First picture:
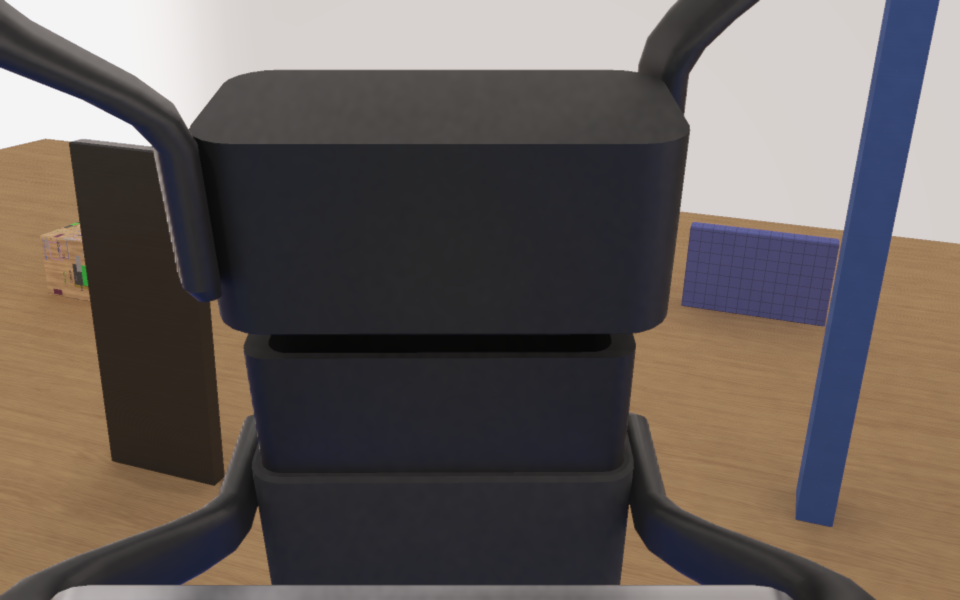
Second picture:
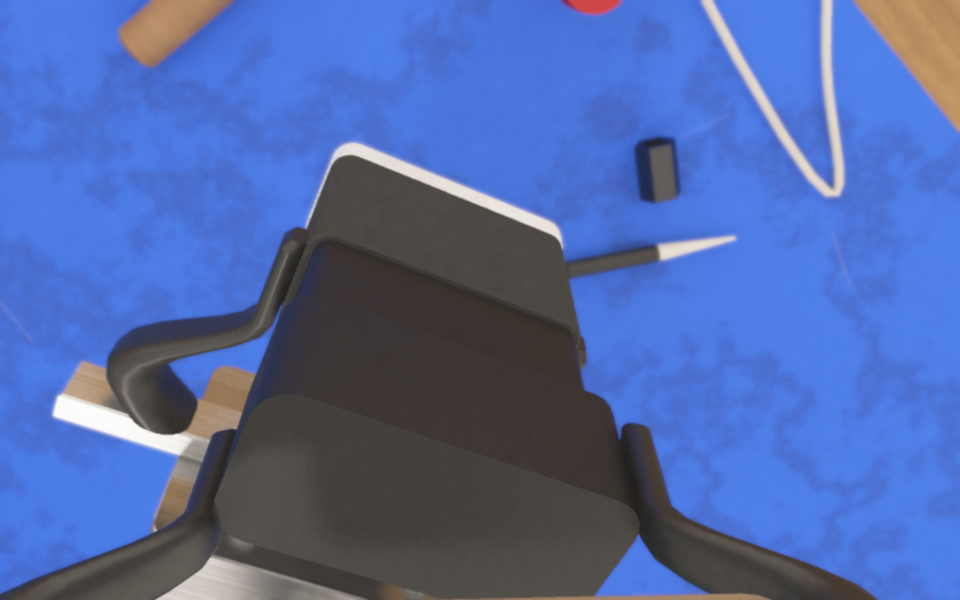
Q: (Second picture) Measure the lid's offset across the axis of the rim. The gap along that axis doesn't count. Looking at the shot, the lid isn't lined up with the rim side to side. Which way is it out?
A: Right
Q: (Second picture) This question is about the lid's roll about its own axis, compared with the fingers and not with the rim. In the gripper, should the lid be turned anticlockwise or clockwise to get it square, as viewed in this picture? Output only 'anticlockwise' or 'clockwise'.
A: anticlockwise
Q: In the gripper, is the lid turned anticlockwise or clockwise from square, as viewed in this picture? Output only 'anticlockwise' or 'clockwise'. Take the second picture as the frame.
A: clockwise
